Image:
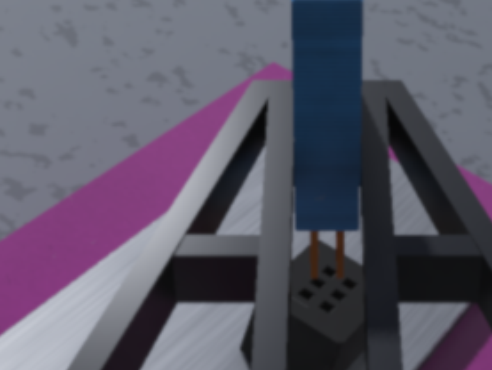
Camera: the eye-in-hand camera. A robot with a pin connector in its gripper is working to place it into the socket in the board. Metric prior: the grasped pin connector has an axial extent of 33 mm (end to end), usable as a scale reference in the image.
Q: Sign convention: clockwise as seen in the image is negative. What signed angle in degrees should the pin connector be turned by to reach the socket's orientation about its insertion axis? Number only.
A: -30

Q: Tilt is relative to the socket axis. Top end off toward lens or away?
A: toward

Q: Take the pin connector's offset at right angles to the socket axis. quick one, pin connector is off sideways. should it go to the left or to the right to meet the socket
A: to the right

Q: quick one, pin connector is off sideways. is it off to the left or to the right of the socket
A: to the left

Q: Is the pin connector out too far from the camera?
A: No

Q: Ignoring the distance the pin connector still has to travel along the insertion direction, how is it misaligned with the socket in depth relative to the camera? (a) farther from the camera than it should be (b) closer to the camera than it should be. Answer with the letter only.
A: b

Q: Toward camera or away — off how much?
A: 2.5 mm toward the camera.

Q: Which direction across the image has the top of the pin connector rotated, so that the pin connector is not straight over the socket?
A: Left
